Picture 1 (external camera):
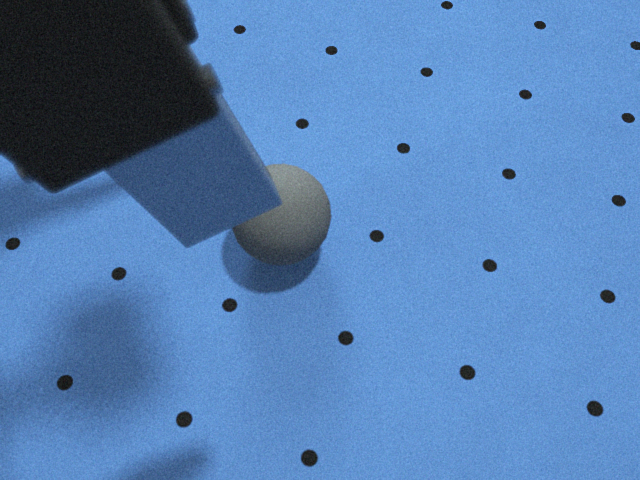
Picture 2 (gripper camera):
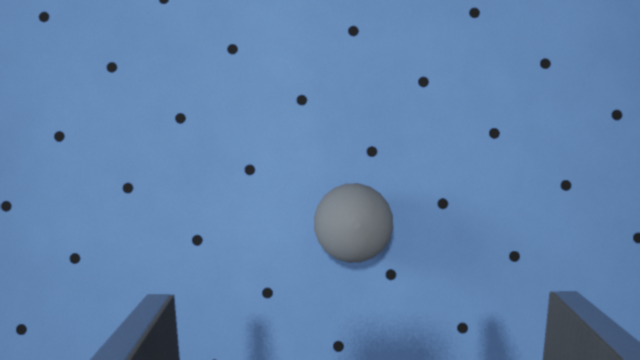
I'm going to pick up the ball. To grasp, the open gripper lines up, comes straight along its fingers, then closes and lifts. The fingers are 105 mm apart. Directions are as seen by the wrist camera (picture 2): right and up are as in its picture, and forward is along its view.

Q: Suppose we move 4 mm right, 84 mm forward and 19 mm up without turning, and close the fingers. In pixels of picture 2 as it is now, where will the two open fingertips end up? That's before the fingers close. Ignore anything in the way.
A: (239, 234) and (467, 232)

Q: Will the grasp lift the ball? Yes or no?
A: No
